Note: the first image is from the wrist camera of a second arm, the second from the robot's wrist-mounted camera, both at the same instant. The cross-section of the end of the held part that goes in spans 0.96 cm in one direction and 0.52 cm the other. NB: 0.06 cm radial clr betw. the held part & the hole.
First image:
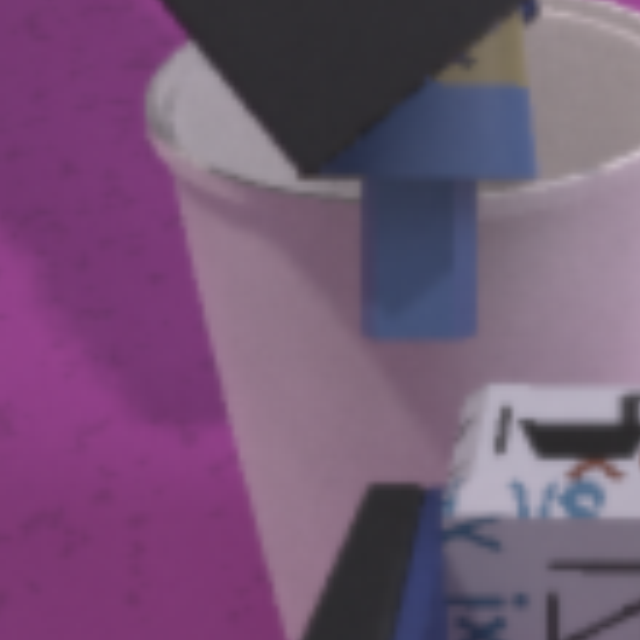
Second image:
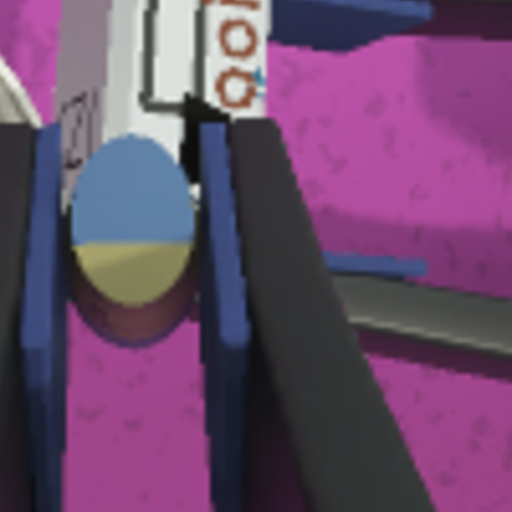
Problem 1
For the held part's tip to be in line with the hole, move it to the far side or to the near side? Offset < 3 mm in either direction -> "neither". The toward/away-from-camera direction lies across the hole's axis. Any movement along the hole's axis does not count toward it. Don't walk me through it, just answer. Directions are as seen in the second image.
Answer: far side
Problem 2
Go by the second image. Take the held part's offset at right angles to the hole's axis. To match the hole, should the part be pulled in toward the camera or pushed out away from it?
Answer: Pushed out
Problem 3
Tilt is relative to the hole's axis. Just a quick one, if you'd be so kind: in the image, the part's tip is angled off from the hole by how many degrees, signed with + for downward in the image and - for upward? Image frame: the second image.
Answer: +6°
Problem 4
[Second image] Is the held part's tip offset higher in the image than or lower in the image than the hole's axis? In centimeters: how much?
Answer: 1.02 cm lower
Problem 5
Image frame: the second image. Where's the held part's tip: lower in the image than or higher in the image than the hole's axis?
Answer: lower
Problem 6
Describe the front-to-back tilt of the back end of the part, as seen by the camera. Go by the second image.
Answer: Leaning toward the camera
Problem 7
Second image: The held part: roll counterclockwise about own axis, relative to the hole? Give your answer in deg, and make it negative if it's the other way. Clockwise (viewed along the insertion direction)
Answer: 4
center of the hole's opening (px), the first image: [585, 440]
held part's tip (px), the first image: [417, 339]
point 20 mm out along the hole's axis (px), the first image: [585, 198]
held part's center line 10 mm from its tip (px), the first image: [416, 216]
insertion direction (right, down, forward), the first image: [-0.02, 0.93, 0.37]
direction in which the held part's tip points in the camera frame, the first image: [0.00, 1.00, 0.02]
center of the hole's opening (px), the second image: [206, 143]
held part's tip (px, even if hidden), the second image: [133, 258]
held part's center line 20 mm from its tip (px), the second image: [132, 242]
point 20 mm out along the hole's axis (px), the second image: [285, 116]
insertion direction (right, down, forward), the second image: [-0.37, 0.27, 0.89]
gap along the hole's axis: 0.40 cm
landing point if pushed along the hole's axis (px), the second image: [120, 261]
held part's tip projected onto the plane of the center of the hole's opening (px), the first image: [419, 382]
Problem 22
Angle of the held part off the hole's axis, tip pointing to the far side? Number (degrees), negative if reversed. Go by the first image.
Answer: -21
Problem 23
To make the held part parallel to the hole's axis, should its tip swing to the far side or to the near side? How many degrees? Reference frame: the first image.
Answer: 21 deg to the far side
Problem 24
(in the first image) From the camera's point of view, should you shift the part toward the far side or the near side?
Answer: The near side
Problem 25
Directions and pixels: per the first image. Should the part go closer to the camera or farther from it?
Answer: Closer
